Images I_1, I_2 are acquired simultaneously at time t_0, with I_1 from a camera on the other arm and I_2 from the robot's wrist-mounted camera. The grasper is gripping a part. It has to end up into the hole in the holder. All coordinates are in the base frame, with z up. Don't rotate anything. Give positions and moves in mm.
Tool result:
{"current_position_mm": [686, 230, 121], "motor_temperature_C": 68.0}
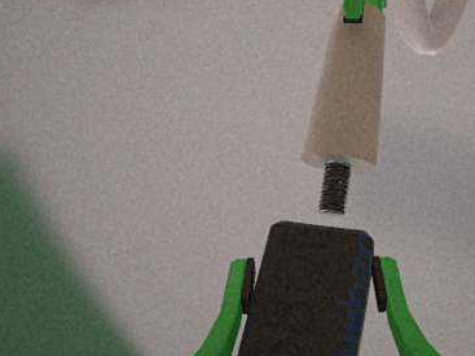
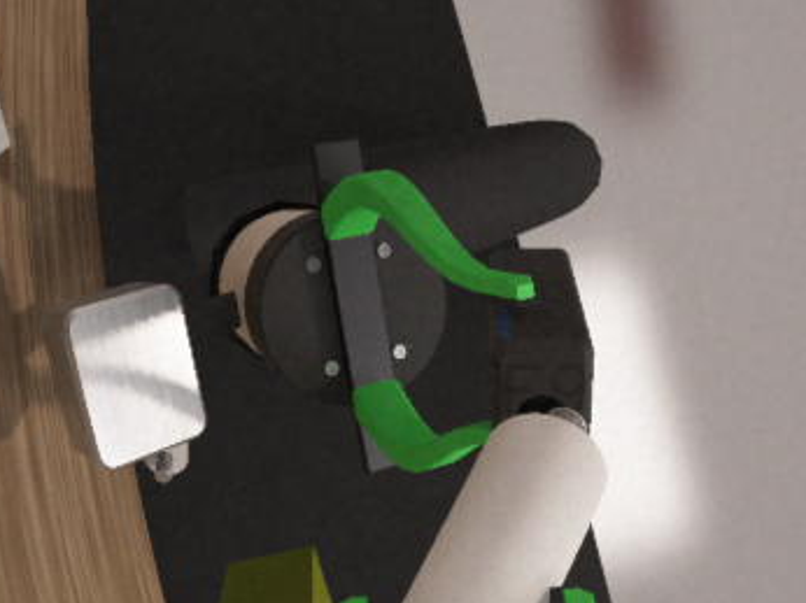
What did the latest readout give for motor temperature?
68.0 C

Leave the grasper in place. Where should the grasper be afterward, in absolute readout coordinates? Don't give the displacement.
[686, 230, 121]
